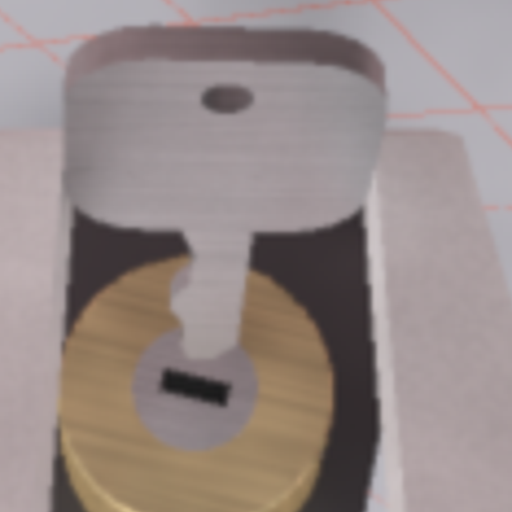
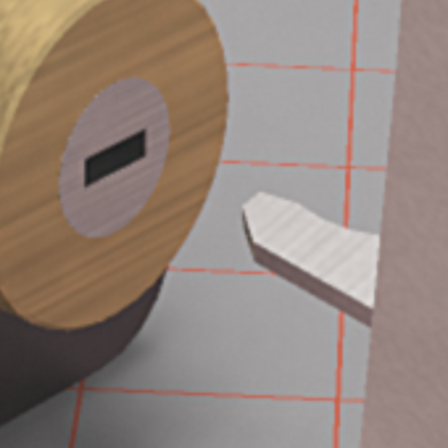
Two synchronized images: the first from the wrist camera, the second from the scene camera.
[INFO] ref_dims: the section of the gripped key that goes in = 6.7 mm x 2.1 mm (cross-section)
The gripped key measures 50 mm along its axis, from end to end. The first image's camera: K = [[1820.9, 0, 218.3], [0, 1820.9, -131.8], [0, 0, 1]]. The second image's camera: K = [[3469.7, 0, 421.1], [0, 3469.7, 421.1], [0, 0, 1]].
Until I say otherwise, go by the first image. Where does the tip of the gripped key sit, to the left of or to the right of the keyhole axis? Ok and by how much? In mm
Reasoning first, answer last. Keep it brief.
Tip at (199, 349), keyhole at (195, 387)
Gap along the axis ≈ 13.6 mm
Pushed straight in, it lands at (196, 392)
Its miss has a component of 2.1 px to the right
Scale that way ≈ 9.95 px/mm
Offset = 2.1 / 9.95 = 0.2 mm
Final answer: right, 0.2 mm
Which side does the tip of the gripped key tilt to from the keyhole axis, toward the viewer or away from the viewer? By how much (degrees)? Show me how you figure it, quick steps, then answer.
Tip at (199, 349)
30 mm back along its center line: (216, 184)
If it were straight, that would be at (205, 228)
The difference has a component of 46.0 px away from the viewer
At about 11.59 px/mm, that's 46.0 / 11.59 = 4.0 mm
Its rear end leans asin(4.0 / 30) = 8° that way, so its tip points toward the viewer
Final answer: toward, 8°
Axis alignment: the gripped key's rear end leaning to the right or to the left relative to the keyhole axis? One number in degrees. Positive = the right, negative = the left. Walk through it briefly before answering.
Tip at (199, 349)
30 mm back along its center line: (216, 184)
If it were straight, that would be at (205, 228)
The difference has a component of 9.3 px to the right
At about 12.34 px/mm, that's 9.3 / 12.34 = 0.8 mm
Its rear end leans asin(0.8 / 30) = 2° that way, so its tip points to the left
Final answer: 2
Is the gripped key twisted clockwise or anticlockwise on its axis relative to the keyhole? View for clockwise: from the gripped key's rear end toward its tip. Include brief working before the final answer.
Across its tip, its midline runs from (188, 348) to (209, 349)
Matched to the keyhole, that would run from (188, 346) to (209, 351)
So it's rolled about 14° anticlockwise
Final answer: anticlockwise
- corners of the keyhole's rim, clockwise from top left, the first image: (164, 367), (231, 383), (226, 407), (158, 390)
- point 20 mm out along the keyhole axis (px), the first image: (198, 320)
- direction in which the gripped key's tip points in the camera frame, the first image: [-0.06, 0.65, 0.76]
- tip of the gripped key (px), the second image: (251, 209)
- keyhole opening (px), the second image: (114, 157)
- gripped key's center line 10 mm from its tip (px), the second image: (357, 268)
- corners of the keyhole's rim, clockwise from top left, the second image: (83, 158), (145, 127), (145, 157), (83, 188)
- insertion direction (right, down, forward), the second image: [-0.80, -0.34, 0.49]
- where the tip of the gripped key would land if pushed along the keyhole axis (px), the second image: (112, 153)
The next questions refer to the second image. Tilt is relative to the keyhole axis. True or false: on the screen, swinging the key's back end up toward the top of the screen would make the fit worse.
False
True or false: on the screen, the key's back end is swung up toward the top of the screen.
False
